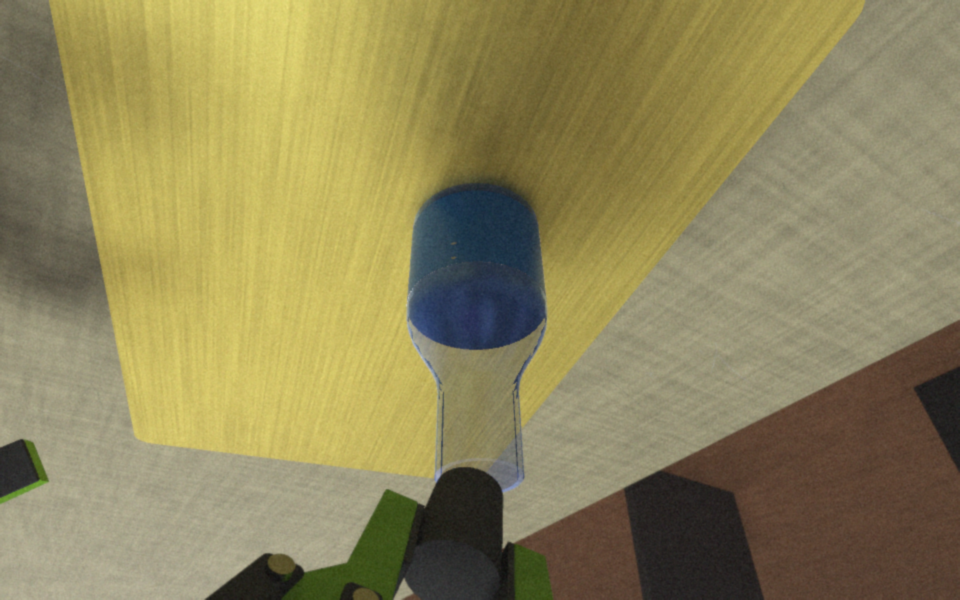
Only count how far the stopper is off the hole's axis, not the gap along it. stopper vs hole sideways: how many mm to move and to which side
2.8 mm, right
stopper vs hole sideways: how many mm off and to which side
2.8 mm, left
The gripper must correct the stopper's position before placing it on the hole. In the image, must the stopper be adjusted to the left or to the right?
To the right
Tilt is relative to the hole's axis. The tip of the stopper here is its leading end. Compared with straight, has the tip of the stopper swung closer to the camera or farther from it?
farther
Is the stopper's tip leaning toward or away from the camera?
It's leaning away from the camera.
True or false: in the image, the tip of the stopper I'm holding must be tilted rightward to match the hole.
False
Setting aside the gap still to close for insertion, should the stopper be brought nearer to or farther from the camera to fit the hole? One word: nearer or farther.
farther
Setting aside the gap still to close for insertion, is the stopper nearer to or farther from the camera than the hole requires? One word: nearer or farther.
nearer
